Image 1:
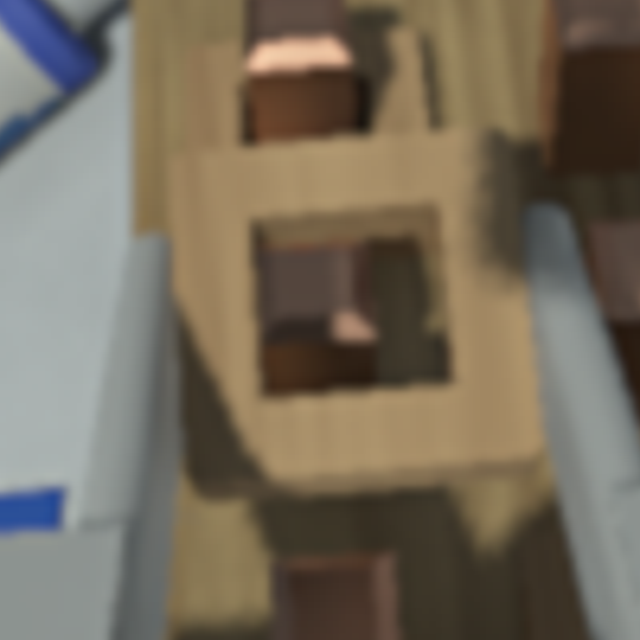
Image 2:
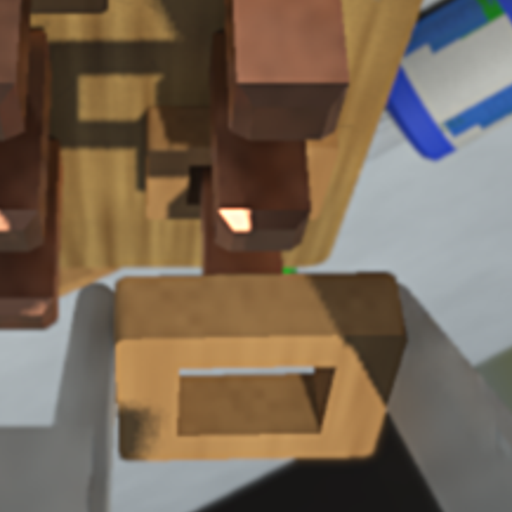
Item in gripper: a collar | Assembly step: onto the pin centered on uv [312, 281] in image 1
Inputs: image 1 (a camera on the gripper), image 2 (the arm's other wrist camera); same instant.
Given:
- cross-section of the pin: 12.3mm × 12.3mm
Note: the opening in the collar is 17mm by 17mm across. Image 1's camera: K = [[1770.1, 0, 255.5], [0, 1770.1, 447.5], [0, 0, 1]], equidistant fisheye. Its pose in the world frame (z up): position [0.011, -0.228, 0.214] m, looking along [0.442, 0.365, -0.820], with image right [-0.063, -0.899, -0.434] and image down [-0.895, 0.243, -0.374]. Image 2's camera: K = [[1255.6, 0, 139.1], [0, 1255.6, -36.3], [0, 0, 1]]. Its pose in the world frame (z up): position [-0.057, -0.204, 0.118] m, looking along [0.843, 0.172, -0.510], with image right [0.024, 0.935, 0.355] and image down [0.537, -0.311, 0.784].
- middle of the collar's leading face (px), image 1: (354, 326)
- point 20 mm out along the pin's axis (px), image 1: (300, 174)
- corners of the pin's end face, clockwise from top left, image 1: (271, 251), (349, 245), (354, 312), (275, 318)
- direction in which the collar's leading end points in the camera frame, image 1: [0.10, 0.24, 0.96]
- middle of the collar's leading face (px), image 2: (247, 340)
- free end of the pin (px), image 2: (262, 241)
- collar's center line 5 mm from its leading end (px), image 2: (251, 381)
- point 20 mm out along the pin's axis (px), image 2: (270, 391)
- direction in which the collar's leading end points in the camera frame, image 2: [-0.02, -0.72, 0.70]
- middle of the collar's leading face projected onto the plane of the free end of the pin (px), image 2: (241, 194)
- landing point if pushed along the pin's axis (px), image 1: (360, 415)

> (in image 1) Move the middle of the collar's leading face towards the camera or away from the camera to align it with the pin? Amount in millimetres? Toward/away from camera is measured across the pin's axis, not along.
away, 16.1 mm

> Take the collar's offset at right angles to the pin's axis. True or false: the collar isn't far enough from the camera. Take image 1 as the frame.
True

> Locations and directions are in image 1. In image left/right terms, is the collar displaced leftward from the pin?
No

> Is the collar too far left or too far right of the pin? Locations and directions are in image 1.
right

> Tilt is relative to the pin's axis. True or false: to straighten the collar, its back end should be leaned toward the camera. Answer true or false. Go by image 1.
false

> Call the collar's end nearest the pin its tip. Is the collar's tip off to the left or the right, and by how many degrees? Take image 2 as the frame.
The left, 2°
